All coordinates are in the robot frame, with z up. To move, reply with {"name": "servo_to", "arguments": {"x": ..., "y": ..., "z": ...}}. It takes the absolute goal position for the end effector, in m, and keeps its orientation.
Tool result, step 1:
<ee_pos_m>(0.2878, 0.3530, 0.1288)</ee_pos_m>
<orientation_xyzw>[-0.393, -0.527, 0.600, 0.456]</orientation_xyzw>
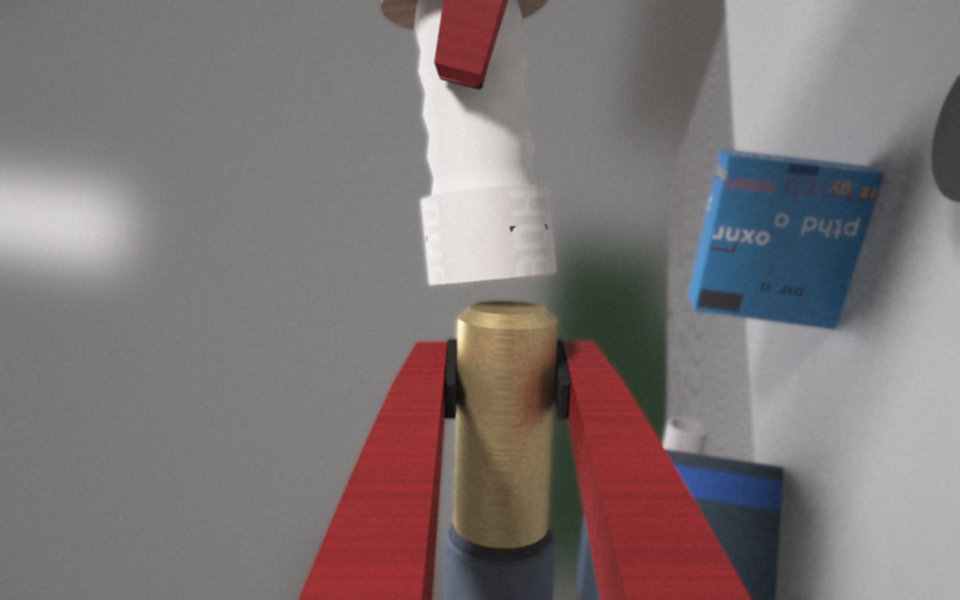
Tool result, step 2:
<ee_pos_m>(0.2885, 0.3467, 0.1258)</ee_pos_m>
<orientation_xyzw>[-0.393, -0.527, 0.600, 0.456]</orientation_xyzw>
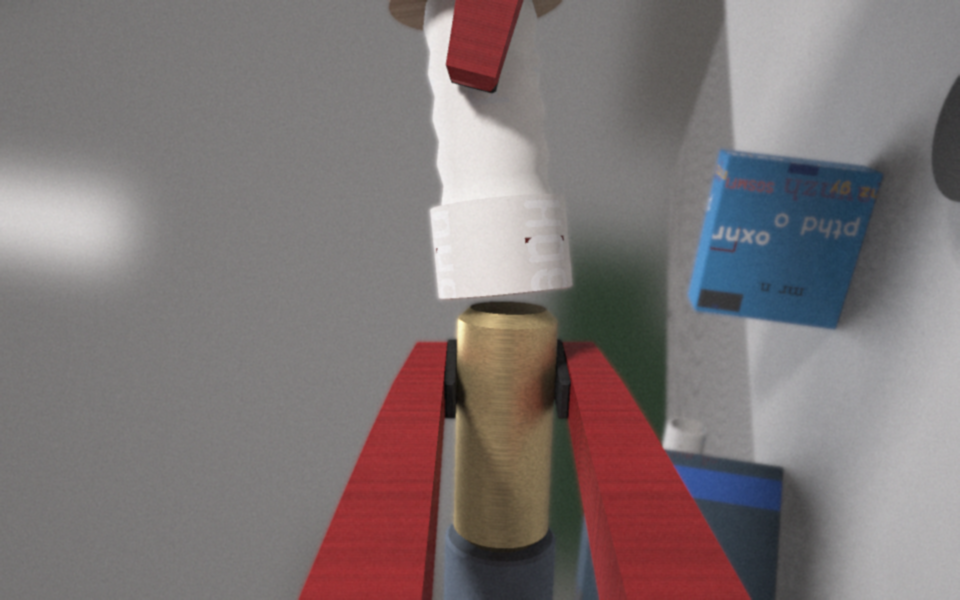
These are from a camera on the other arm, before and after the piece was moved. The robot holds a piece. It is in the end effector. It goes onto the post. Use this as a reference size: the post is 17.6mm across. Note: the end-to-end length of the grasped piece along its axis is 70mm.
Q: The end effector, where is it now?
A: (0.2885, 0.3467, 0.1258)

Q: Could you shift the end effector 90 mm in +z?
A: {"name": "servo_to", "arguments": {"x": 0.2885, "y": 0.3467, "z": 0.2158}}

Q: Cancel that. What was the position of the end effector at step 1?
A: (0.2878, 0.3530, 0.1288)
